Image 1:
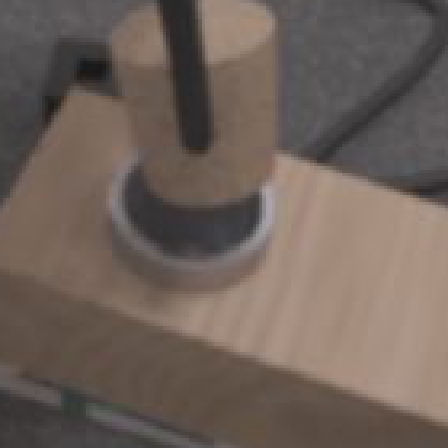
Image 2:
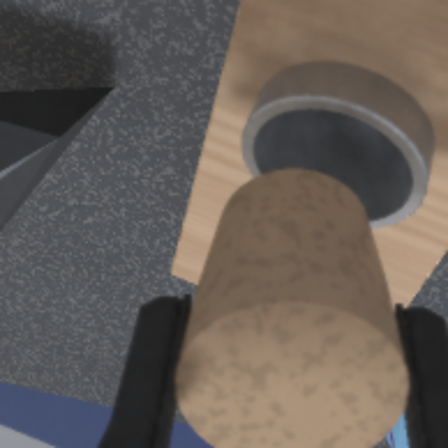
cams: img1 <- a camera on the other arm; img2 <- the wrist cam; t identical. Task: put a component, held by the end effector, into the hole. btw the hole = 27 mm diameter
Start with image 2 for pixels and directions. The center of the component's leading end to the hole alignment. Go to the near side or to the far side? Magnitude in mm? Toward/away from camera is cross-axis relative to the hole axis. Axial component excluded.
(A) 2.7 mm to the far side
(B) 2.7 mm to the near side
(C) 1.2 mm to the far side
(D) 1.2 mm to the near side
B
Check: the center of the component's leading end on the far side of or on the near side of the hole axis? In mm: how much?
2.7 mm to the far side
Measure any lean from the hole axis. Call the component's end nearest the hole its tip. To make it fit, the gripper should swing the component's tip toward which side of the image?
Right
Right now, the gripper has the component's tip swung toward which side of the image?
Left
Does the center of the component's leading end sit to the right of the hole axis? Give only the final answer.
No
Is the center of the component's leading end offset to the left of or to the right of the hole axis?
Left
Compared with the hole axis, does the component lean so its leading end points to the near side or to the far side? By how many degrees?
17 degrees to the far side
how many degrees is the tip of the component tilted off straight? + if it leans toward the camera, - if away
-17°
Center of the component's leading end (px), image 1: (210, 170)
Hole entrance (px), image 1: (193, 198)
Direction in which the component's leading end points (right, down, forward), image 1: [0.15, 0.82, 0.55]
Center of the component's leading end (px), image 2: (294, 230)
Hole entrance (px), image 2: (330, 168)
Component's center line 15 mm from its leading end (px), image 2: (293, 306)
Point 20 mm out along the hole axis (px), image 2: (296, 274)
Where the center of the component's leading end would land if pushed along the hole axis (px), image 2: (313, 173)
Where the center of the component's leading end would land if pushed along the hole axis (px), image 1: (203, 212)
